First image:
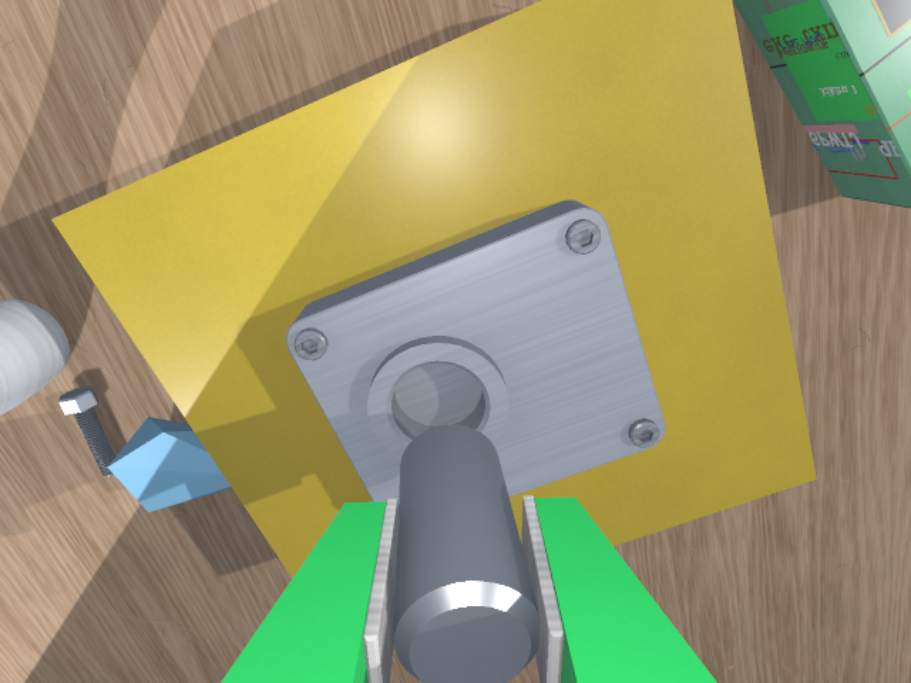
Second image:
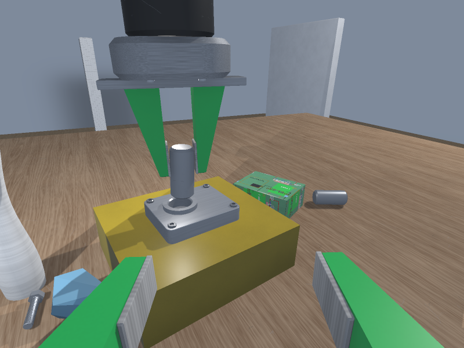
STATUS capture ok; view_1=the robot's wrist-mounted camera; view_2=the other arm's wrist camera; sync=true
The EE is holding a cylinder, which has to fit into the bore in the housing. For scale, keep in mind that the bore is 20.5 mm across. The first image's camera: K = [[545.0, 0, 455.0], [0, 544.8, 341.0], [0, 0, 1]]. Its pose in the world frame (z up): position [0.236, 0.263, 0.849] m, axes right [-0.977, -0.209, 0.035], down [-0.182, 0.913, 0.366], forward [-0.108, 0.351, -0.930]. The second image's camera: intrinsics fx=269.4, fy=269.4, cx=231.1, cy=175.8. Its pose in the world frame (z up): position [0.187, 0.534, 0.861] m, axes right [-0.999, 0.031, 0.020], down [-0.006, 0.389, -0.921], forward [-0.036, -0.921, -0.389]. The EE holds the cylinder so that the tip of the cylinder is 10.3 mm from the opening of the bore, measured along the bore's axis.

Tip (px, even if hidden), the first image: (449,462)
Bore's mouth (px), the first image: (438,408)
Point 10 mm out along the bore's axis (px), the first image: (438,432)
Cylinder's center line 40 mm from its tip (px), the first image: (468,630)
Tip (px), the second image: (182,195)
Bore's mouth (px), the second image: (180,202)
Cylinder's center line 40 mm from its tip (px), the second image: (181,150)
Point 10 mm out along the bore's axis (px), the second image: (179,192)
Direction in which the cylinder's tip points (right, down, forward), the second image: [-0.06, 0.92, 0.38]
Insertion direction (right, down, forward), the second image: [-0.02, 0.92, 0.39]
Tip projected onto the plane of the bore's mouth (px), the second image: (183,205)
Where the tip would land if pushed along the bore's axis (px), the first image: (448,435)

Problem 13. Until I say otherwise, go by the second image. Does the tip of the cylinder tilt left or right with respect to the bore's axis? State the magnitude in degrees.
Left, 2 deg

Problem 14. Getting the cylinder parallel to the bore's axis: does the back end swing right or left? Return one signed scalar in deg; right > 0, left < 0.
-2

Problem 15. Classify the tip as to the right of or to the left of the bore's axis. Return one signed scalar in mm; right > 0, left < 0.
2.4

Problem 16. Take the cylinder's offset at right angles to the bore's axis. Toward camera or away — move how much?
6.7 mm away from the camera.

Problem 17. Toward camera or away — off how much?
6.7 mm toward the camera.
